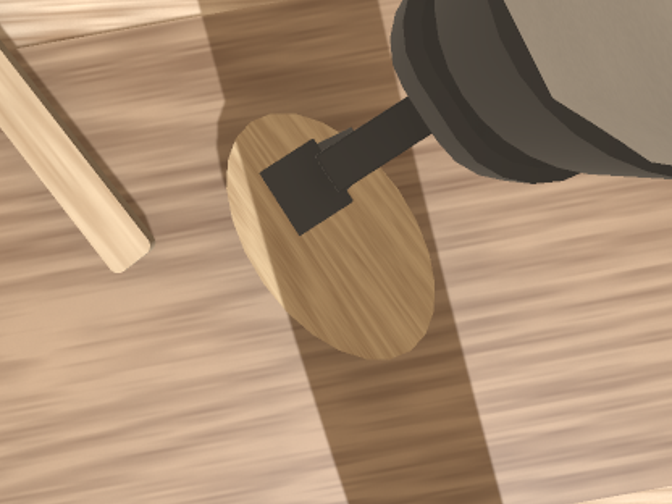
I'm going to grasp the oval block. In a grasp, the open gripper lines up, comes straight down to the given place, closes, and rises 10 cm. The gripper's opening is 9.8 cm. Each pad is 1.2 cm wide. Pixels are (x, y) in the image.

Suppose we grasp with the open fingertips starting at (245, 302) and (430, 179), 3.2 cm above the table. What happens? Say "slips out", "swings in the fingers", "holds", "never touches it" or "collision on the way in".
never touches it
